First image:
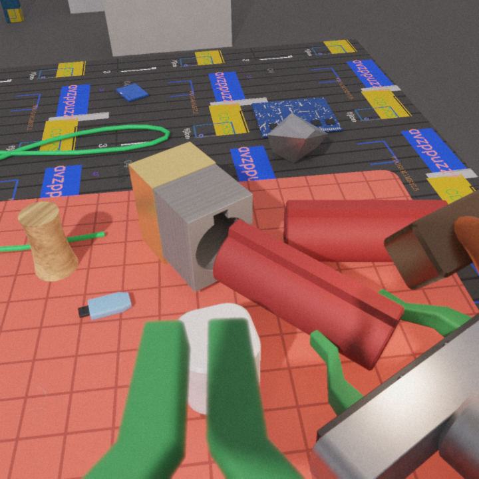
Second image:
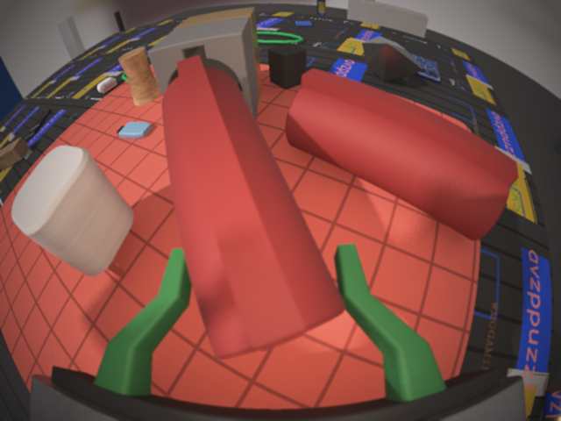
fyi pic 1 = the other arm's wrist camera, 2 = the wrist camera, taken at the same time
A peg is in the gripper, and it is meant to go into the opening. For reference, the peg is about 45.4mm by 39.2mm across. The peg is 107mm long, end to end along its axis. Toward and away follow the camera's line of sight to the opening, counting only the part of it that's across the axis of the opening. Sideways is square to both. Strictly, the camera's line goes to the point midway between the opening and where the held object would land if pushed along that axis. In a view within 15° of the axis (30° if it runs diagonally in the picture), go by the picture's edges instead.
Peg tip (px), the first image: (230, 251)
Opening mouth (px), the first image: (223, 244)
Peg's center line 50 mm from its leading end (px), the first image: (299, 290)
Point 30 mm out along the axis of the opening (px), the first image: (251, 272)
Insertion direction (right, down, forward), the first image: [-0.58, -0.54, 0.62]
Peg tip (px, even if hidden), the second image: (201, 101)
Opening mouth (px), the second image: (204, 93)
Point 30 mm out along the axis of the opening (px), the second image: (190, 128)
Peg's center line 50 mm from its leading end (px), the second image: (223, 177)
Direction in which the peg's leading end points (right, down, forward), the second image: [-0.37, -0.83, 0.42]
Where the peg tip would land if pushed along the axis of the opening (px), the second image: (204, 93)
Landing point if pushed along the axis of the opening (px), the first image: (223, 245)
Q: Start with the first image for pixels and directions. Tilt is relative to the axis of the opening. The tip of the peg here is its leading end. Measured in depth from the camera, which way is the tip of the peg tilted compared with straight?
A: Toward the camera
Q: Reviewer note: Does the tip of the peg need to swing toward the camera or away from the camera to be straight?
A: The tip needs to swing 17° away from the camera.
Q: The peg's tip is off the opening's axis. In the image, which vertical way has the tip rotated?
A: Down
